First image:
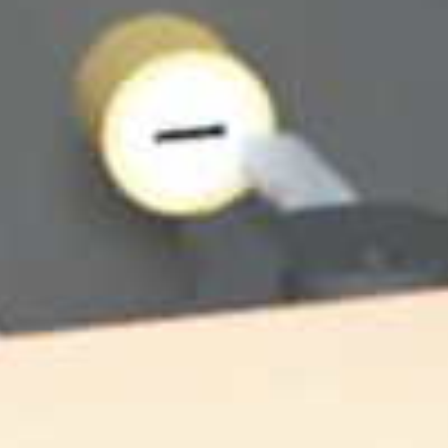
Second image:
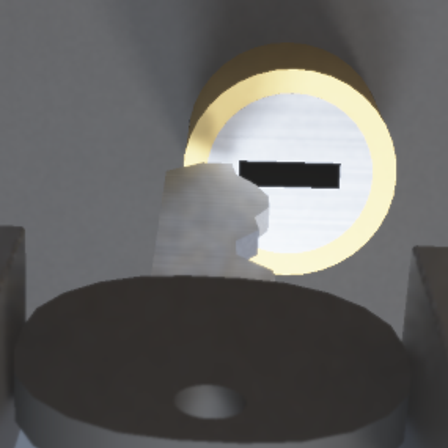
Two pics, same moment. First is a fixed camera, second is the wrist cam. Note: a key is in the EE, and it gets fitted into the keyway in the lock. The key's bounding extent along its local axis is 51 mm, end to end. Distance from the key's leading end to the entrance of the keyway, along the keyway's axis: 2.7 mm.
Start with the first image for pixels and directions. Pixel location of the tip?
[252, 140]
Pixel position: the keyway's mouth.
[189, 133]
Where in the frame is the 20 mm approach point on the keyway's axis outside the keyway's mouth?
[240, 195]
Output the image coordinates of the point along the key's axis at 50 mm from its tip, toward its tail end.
[387, 284]
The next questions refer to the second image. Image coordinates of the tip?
[216, 174]
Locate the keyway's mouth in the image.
[289, 174]
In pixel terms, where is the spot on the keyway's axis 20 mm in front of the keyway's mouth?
[298, 243]
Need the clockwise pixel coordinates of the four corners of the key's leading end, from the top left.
[202, 162], [232, 163], [231, 185], [201, 184]
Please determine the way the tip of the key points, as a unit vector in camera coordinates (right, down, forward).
[0.05, -0.37, 0.93]
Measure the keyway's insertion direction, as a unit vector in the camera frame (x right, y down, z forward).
[0.06, -0.32, 0.94]
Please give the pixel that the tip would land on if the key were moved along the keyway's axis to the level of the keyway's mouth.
[217, 166]
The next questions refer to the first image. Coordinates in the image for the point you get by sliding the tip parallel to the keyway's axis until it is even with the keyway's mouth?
[245, 132]
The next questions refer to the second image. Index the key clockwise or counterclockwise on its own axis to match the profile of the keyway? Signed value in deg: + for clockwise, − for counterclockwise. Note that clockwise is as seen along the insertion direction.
-1
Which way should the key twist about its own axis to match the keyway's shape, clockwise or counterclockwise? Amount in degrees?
Counterclockwise, 1°
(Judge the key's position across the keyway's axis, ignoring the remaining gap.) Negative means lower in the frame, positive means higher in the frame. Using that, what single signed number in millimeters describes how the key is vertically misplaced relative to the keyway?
+1 mm
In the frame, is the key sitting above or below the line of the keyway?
Above
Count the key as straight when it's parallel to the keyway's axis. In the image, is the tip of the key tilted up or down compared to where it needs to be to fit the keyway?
up
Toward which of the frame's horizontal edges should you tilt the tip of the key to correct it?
Toward the bottom edge
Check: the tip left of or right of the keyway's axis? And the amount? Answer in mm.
Left, 6 mm
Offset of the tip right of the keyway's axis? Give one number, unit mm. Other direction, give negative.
-6
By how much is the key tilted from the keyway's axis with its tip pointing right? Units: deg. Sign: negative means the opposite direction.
0
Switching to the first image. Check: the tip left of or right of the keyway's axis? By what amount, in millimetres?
Right, 6 mm
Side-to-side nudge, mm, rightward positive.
-6 mm
